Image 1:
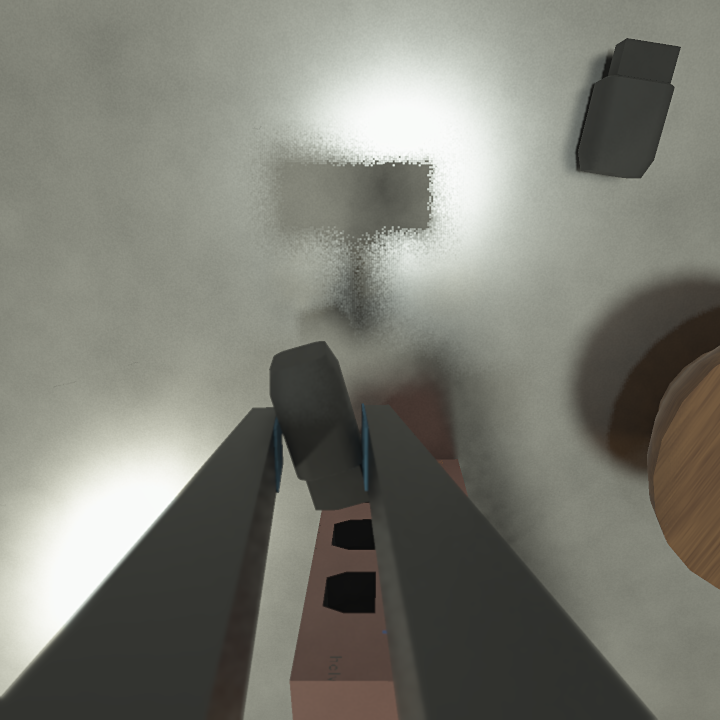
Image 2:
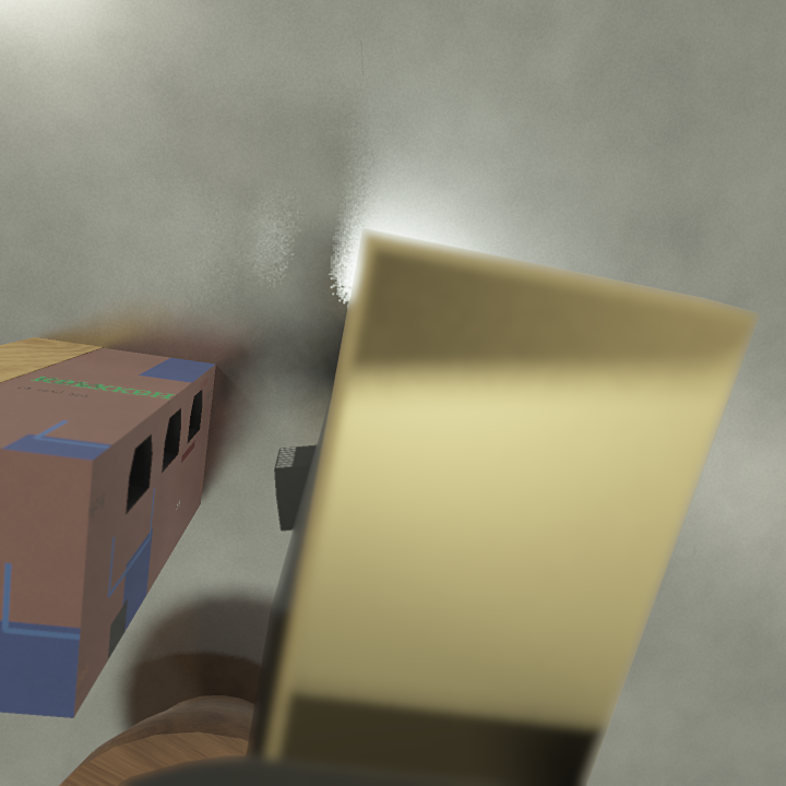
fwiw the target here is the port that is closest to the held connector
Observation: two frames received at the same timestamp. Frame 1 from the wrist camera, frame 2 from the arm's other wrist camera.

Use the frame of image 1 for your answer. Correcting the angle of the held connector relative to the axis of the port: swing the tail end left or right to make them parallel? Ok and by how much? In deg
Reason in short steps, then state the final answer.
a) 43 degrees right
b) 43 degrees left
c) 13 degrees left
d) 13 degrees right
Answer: Leading end at (342, 492)
30 mm back along its center line: (309, 389)
If it were straight, that would be at (336, 385)
The difference has a component of 27.8 px left
At about 4.0 px/mm, that's 27.8 / 4.0 = 7.0 mm
Its tail end leans asin(7.0 / 30) = 13° that way, so its leading end points right
So: d

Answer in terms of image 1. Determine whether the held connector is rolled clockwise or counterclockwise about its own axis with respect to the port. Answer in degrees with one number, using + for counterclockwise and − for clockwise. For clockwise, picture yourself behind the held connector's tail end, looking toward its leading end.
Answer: 6

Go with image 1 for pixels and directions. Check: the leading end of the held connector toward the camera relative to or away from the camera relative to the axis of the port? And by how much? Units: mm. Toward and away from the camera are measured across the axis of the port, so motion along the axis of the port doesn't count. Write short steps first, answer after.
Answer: Image 1: leading end at (342, 492), port at (350, 591)
Image 2: leading end at (280, 486), port at (140, 470)
Let g be the gap along the axis, d the offset away from image 1's camera, and s the offset to the right in image 1
s ≈ -1.0 mm
In image 1 it looks 24.4 mm out along the axis: 0.78 g + 0.62 d = 24.4
In image 2 it looks 30.7 mm out along the axis: 0.97 g + 0.22 d + 0.11 s = 30.7
Solving: g = 32.0 mm, d = -0.8 mm
So: toward, 0.8 mm

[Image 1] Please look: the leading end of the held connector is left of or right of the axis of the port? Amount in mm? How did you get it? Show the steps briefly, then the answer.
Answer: Leading end at (342, 492), port at (350, 591)
Gap along the axis ≈ 32.0 mm
Pushed straight in, it lands at (346, 593)
Its miss has a component of 3.4 px left
Scale that way ≈ 3.55 px/mm
Offset = 3.4 / 3.55 = 1.0 mm
So: left, 1.0 mm
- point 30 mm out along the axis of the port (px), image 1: (345, 497)
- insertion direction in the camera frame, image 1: [0.03, 0.96, 0.29]
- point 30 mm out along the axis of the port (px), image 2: (271, 487)
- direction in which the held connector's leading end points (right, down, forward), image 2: [-0.99, 0.09, -0.05]
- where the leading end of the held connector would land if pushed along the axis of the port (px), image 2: (139, 468)
